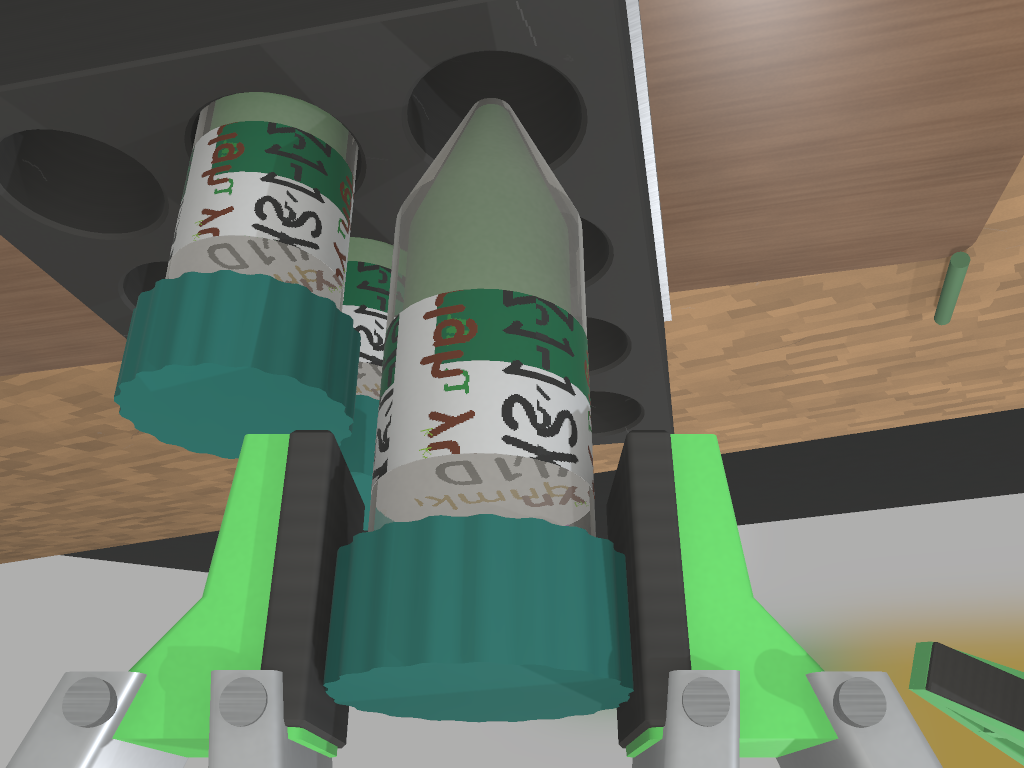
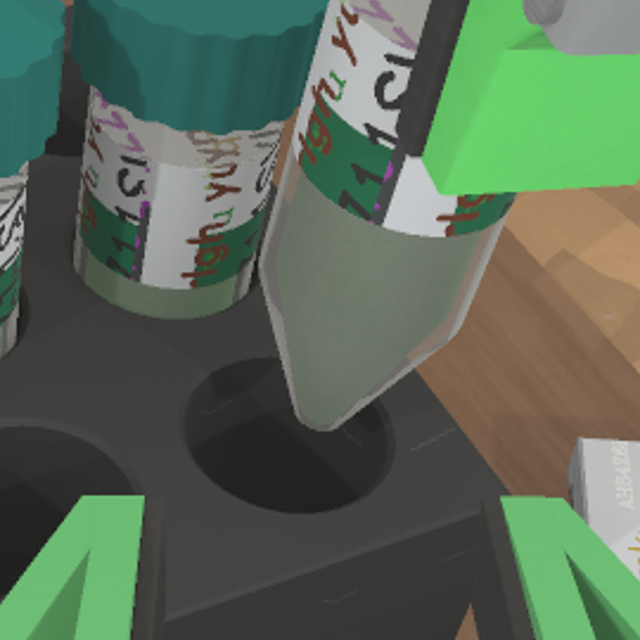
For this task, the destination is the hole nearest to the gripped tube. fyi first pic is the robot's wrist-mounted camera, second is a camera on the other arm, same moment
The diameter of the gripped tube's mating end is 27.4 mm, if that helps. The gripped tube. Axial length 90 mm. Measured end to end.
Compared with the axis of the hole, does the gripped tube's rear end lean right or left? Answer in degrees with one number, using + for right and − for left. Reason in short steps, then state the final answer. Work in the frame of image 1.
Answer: Tip at [491, 114]
50 mm back along its center line: [485, 384]
If it were straight, that would be at [488, 392]
The difference has a component of 2.5 px left
At about 7.46 px/mm, that's 2.5 / 7.46 = 0.3 mm
Its rear end leans asin(0.3 / 50) = 0° that way
Answer: 0
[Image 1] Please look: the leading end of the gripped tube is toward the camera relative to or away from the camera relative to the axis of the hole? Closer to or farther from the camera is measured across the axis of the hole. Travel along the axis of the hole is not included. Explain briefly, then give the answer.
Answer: Image 1: tip at [491, 114], hole at [494, 124]
Image 2: tip at [318, 412], hole at [287, 427]
Let g be the gap along the axis, d the offset away from image 1's camera, and s the offset to the right in image 1
s ≈ -0.5 mm
In image 1 it looks -1.5 mm out along the axis: 0.72 g + 0.69 d = -1.5
In image 2 it looks 3.1 mm out along the axis: 0.68 g - 0.32 d - 0.65 s = 3.1
Solving: g = 2.1 mm, d = -4.3 mm
Answer: Toward
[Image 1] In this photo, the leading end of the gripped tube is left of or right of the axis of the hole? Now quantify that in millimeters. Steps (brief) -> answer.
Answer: Tip at [491, 114], hole at [494, 124]
Gap along the axis ≈ 2.1 mm
Pushed straight in, it lands at [491, 104]
Its miss has a component of 2.9 px left
Scale that way ≈ 6.1 px/mm
Offset = 2.9 / 6.1 = 0.5 mm
Answer: Left, 0.5 mm
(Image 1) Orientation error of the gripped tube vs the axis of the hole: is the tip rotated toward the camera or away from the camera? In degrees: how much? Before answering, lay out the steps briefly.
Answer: If it were straight, the gripped tube would be seen about 46° from end-on
It's seen about 43° from end-on
Its rear end leans 46 - 43 = 3° toward the camera, so its tip points away from the camera
Answer: Away, 3 deg
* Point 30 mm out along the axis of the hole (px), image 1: [492, 274]
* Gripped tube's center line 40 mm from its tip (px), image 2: [395, 189]
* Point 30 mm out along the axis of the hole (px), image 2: [329, 269]
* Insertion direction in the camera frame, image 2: [-0.15, 0.66, 0.73]
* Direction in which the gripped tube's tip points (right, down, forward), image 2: [-0.20, 0.67, 0.72]
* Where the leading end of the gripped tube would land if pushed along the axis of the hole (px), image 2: [315, 422]
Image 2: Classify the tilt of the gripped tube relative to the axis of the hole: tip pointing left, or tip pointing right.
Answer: Left
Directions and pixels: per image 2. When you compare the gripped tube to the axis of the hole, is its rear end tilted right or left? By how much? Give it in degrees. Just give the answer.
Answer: Right, 2 deg
